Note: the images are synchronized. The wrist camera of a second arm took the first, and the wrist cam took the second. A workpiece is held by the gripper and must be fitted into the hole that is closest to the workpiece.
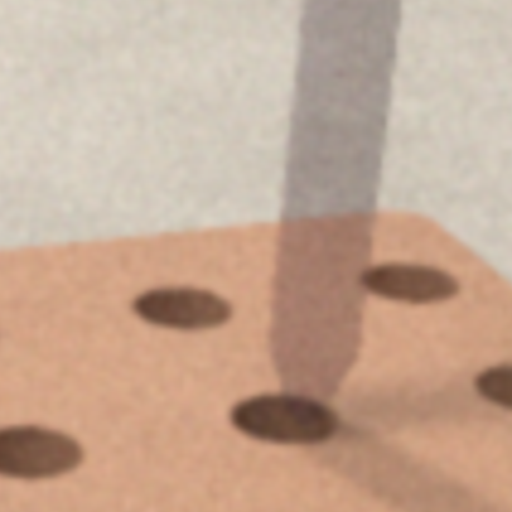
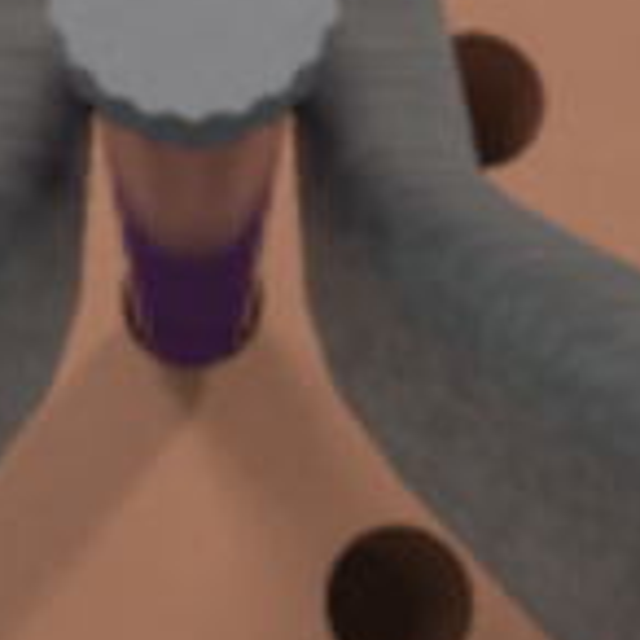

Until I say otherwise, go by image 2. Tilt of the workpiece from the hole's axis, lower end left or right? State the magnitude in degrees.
0°

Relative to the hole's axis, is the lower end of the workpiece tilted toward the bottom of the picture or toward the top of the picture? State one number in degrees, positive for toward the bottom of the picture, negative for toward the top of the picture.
0

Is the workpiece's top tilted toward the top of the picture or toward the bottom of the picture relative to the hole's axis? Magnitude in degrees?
0°

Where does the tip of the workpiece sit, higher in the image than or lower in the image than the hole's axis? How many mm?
lower, 1.9 mm

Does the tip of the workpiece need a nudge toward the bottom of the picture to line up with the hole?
no

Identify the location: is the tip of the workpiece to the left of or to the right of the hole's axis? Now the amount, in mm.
right, 0.1 mm
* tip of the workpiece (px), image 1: (304, 420)
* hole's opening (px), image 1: (284, 419)
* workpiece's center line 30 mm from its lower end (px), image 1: (337, 125)
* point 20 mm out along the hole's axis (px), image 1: (304, 226)
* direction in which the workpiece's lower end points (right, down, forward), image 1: [-0.02, 0.86, 0.50]
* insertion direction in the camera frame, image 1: [-0.01, 0.87, 0.50]
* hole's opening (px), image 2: (192, 296)
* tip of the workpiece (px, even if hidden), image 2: (192, 321)
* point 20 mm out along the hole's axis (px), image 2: (193, 255)
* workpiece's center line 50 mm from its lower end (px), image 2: (192, 209)
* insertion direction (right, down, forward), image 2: [0.00, 0.33, 0.94]
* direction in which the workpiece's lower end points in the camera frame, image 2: [0.00, 0.33, 0.94]
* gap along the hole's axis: 0.2 mm
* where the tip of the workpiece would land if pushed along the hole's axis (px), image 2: (192, 321)
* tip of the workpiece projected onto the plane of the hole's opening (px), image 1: (304, 422)
